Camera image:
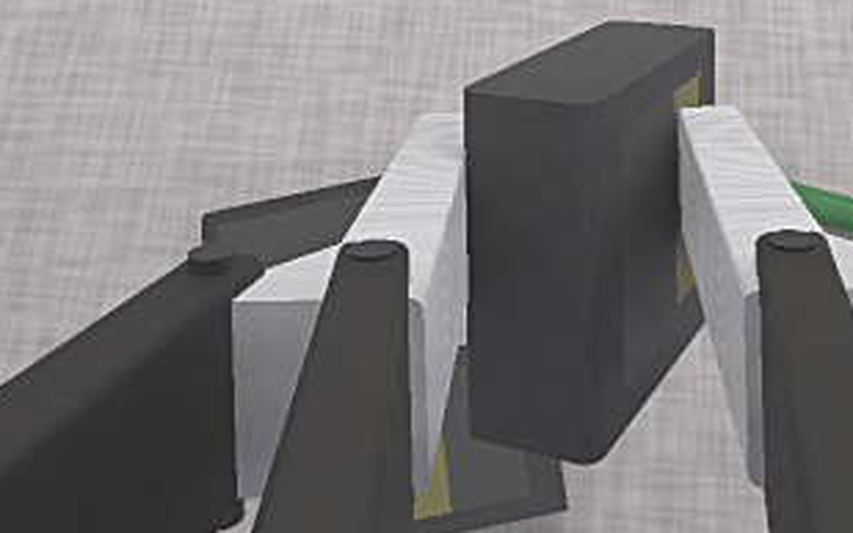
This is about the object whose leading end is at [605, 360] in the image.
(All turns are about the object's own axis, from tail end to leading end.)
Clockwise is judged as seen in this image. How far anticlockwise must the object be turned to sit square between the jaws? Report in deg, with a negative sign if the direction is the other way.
24
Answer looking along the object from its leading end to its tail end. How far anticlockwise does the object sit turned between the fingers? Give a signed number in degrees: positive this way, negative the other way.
24
